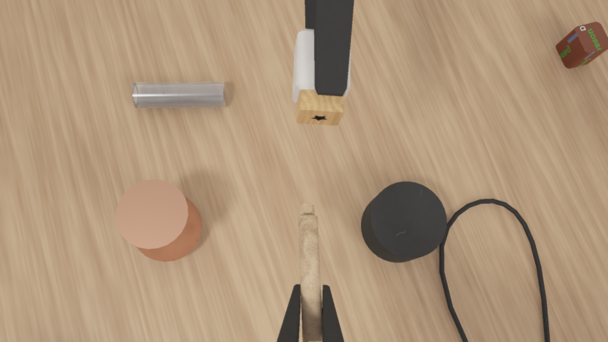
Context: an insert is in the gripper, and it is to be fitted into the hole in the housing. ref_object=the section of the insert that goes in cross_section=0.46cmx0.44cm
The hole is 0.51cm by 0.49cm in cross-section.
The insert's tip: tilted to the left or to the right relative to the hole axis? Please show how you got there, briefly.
Tip at [307, 204]
30 mm back along its center line: [311, 298]
If it were straight, that would be at [304, 299]
The difference has a component of 7.0 px to the right
At about 3.22 px/mm, that's 7.0 / 3.22 = 2.2 mm
Its back end leans asin(2.2 / 30) = 4° that way, so its tip points to the left
Final answer: left

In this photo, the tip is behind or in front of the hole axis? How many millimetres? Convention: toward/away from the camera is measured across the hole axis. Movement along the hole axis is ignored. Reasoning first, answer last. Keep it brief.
Tip at [307, 204], hole at [319, 118]
Gap along the axis ≈ 21.7 mm
Pushed straight in, it lands at [309, 140]
Its miss has a component of 22.7 px away from the viewer
Scale that way ≈ 0.92 px/mm
Offset = 22.7 / 0.92 = 24.7 mm
Final answer: 24.7 mm behind

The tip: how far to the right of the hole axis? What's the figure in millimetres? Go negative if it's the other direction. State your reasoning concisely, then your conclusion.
Tip at [307, 204], hole at [319, 118]
Gap along the axis ≈ 21.7 mm
Pushed straight in, it lands at [309, 140]
Its miss has a component of 9.3 px to the left
Scale that way ≈ 3.21 px/mm
Offset = 9.3 / 3.21 = 2.9 mm
Final answer: -2.9

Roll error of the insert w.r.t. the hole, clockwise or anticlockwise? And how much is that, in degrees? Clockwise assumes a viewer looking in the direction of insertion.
Hard to tell from this view: somewhere between 12° clockwise and 21° anticlockwise. A closer look or another angle would help.

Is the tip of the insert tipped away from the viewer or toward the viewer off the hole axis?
away

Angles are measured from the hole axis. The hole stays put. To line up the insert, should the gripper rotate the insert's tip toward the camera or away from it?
Rotate the tip 7° toward the camera.
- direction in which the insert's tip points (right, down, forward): [-0.04, -0.94, 0.33]
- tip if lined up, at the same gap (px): [317, 192]
